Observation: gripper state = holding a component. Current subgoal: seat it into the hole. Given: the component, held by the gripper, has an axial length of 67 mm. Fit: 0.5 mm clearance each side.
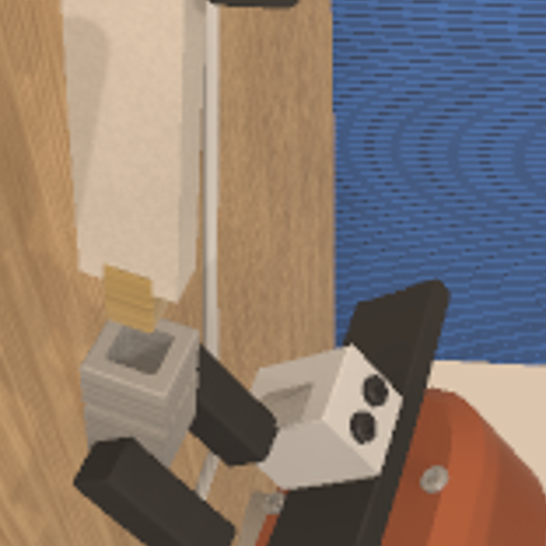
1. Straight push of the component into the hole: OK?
Yes. It's lined up and straight, so slide it straight in.
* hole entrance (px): (140, 347)
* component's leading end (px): (138, 309)
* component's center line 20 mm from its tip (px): (136, 202)
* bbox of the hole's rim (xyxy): [103, 319, 176, 376]
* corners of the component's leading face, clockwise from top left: (125, 284), (171, 299), (152, 335), (104, 319)
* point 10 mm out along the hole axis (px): (139, 302)
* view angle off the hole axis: 36.1°
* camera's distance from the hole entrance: 13.9 cm
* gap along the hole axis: 8.6 mm
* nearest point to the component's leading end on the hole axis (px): (139, 309)
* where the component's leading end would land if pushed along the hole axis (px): (139, 347)
